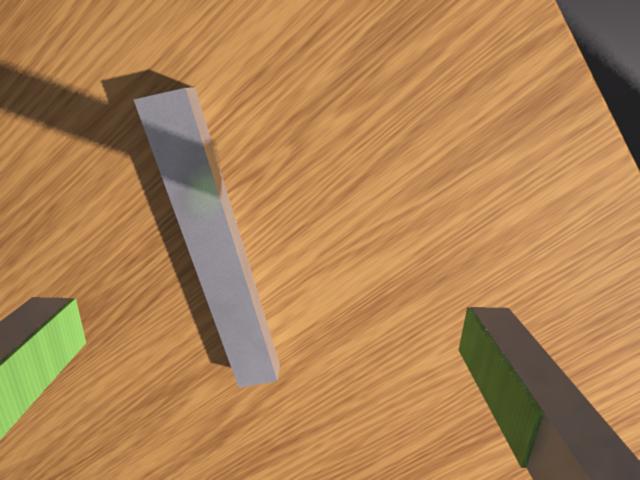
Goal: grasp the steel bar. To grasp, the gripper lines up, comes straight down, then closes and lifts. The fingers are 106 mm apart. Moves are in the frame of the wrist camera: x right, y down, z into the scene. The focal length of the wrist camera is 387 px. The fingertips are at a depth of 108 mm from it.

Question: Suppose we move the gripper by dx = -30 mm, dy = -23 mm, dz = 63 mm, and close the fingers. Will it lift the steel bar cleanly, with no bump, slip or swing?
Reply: Yes.

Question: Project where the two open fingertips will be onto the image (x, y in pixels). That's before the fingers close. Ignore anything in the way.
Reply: [102, 238] and [343, 244]
